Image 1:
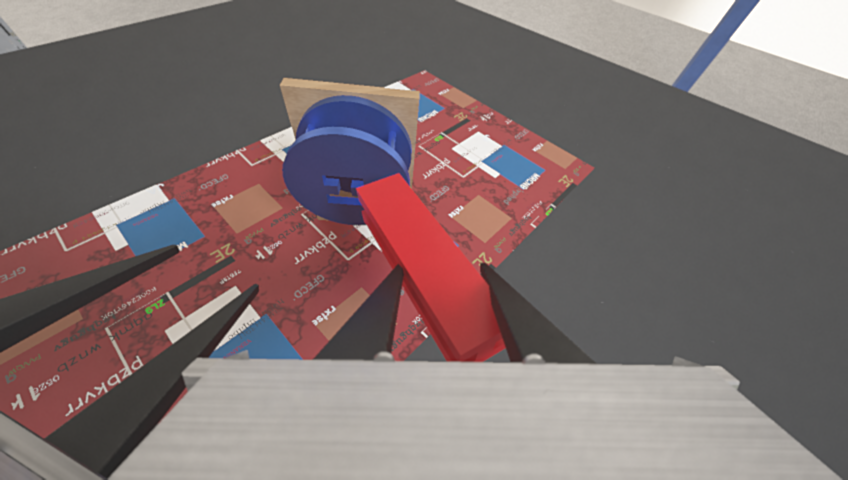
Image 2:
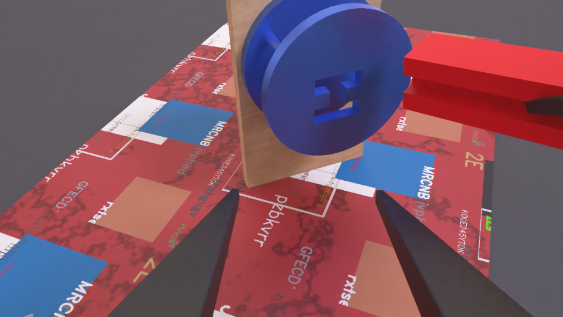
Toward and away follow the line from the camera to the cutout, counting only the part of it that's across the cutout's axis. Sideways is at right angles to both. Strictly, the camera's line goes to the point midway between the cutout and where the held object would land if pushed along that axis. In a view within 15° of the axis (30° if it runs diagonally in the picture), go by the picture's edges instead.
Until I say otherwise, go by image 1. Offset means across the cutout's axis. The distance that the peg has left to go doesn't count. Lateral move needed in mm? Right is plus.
-23 mm
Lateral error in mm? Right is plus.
23 mm
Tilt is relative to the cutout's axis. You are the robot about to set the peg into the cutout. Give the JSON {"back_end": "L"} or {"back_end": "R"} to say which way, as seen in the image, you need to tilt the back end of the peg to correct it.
{"back_end": "L"}
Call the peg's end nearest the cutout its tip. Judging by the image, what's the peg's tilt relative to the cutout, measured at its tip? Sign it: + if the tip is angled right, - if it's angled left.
-27°
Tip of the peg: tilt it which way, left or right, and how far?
27° to the right
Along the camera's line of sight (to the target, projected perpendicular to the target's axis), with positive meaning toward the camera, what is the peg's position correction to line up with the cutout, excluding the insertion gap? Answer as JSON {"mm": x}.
{"mm": -26}
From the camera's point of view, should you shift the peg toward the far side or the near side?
The far side
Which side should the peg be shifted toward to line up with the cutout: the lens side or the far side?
the far side
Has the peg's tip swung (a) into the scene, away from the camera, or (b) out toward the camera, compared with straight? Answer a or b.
a
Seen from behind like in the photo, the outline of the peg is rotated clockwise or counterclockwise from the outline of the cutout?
counterclockwise
